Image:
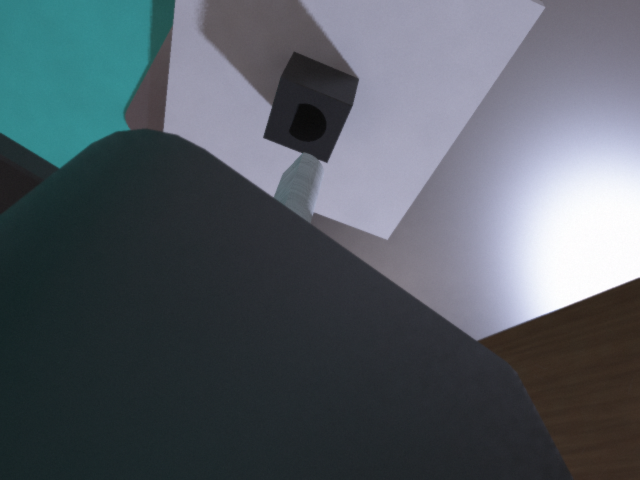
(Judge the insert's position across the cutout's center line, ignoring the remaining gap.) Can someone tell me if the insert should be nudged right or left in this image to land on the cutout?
It should be nudged left.
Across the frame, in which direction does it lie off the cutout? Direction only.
right
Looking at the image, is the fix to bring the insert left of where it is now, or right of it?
The fix is to bring it left.
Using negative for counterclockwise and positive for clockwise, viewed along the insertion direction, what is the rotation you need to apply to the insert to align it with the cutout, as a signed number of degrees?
-20°
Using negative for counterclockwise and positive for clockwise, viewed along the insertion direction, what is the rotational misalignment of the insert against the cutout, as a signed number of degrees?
+20°
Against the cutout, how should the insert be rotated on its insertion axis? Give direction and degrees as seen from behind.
Anticlockwise 20°
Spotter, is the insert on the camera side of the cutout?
Yes
